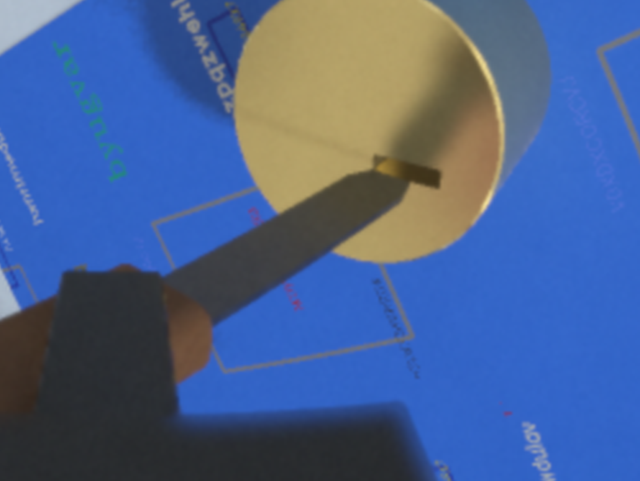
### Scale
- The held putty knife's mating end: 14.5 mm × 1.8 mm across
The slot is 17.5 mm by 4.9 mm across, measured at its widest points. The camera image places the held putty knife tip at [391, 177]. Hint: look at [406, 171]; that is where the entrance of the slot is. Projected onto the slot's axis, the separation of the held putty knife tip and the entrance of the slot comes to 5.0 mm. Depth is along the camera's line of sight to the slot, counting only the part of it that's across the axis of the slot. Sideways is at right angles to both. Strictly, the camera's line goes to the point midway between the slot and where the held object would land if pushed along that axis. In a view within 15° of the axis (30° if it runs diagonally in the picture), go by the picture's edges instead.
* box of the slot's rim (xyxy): [371, 153, 442, 189]
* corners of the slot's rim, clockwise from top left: [373, 153], [442, 170], [439, 189], [371, 172]
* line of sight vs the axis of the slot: 30.5 degrees
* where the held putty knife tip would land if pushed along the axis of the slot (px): [399, 169]
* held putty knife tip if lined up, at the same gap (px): [398, 179]
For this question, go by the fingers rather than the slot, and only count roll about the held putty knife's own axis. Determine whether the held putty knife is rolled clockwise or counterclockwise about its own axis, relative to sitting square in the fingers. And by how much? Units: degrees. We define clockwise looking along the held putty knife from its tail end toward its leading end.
clockwise, 2.0 degrees
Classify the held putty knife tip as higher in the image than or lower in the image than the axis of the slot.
higher
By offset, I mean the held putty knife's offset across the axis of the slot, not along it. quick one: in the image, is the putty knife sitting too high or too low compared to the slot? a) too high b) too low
a
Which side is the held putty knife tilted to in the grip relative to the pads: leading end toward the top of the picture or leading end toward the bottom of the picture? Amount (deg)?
down, 1.3 degrees
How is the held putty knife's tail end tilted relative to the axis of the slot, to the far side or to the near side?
far side
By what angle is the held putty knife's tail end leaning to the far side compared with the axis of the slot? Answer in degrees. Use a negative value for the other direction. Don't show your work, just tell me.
2.7
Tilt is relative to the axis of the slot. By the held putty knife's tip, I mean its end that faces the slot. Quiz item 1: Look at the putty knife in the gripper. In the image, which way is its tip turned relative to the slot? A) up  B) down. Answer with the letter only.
B
